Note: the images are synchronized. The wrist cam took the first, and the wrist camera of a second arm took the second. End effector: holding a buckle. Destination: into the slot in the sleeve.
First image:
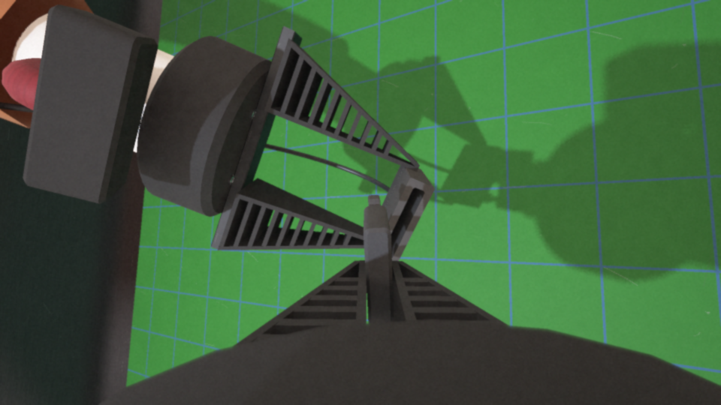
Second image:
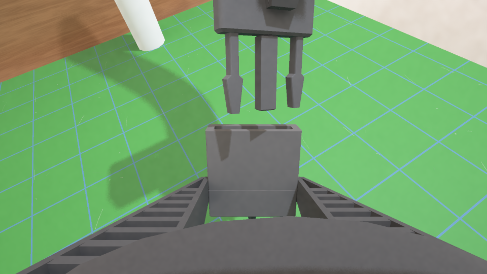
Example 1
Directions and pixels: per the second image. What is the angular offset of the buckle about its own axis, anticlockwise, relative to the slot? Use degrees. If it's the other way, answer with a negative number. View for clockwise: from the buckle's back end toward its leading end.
26
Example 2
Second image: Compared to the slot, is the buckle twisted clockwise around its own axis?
No
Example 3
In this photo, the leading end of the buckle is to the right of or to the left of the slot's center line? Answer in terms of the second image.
Right
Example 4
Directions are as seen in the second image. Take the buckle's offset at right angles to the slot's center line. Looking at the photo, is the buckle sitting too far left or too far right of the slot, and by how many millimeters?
Too far right, 5.0 mm
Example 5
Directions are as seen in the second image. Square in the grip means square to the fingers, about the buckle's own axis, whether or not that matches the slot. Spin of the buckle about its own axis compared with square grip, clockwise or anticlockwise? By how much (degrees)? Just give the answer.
Anticlockwise, 3 deg
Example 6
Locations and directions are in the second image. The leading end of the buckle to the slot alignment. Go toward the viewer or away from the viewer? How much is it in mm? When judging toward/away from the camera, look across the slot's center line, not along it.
Away, 11.5 mm
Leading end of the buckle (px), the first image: (375, 230)
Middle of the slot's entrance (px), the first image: (402, 224)
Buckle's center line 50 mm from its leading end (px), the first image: (379, 290)
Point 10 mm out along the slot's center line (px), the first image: (404, 231)
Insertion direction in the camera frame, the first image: [0.03, -0.28, 0.96]
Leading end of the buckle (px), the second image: (265, 109)
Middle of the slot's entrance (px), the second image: (253, 127)
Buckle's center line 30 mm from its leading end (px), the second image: (266, 27)
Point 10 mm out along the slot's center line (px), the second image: (253, 105)
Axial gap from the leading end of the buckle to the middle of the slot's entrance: 10.2 mm
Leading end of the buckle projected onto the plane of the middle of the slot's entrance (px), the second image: (264, 134)
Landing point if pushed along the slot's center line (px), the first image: (375, 222)
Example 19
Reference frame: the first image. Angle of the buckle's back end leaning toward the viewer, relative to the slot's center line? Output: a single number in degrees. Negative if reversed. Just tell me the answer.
0
